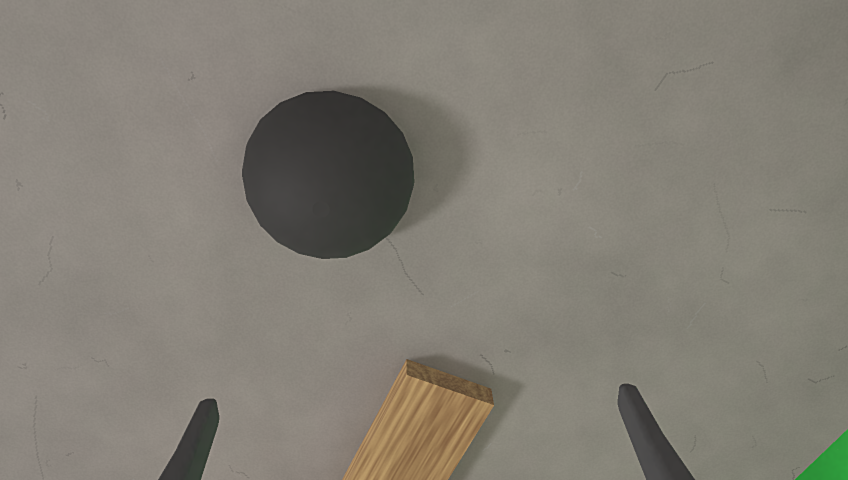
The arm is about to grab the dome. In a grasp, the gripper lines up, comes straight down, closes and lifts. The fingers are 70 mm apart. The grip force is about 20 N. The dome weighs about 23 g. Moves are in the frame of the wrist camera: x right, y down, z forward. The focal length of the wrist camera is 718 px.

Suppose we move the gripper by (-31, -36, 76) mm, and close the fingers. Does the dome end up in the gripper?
No.

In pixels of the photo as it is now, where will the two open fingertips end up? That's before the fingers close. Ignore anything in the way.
(185, 217) and (435, 209)
